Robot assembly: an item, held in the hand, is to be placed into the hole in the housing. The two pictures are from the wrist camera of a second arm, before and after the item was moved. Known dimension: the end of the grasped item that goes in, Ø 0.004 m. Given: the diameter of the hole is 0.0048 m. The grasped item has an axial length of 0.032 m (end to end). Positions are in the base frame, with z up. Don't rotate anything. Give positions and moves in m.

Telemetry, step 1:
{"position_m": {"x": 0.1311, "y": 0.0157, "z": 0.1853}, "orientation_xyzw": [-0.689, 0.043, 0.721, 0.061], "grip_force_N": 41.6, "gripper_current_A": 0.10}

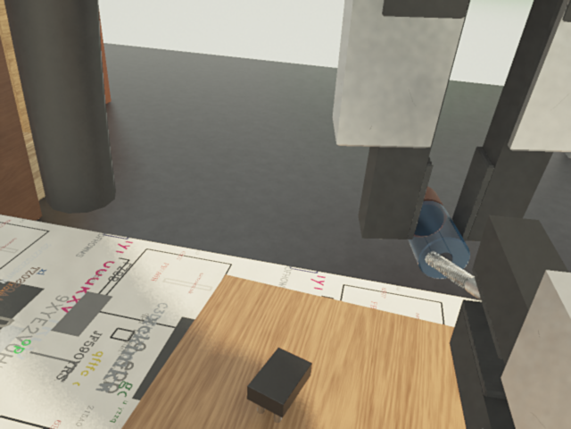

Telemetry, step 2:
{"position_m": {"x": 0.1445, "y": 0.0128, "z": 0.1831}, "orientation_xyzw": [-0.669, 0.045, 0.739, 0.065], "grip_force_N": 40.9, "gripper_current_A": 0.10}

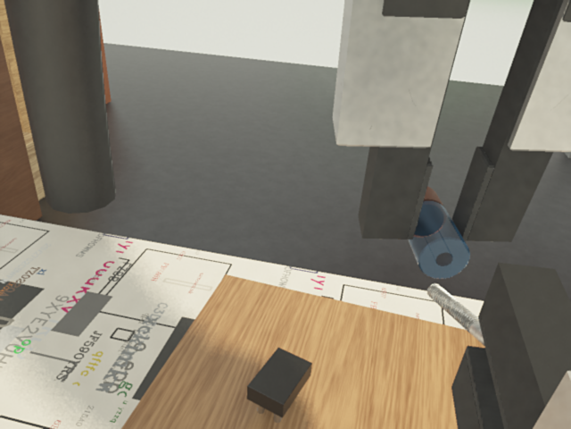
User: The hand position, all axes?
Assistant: {"x": 0.1445, "y": 0.0128, "z": 0.1831}
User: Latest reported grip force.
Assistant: 40.9 N
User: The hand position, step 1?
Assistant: {"x": 0.1311, "y": 0.0157, "z": 0.1853}
